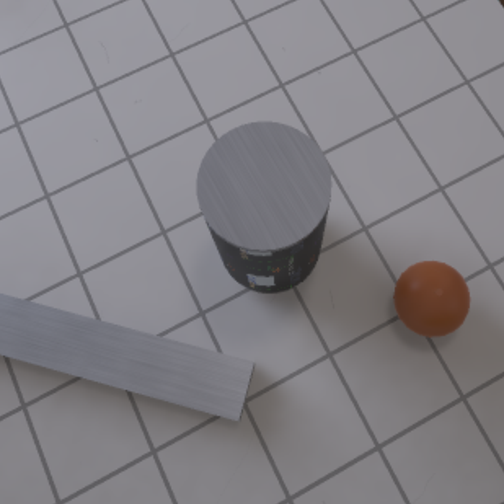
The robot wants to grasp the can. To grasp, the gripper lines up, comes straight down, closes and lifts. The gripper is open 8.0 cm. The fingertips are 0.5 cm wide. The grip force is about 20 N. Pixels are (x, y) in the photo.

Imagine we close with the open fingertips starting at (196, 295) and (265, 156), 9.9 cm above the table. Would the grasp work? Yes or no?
No
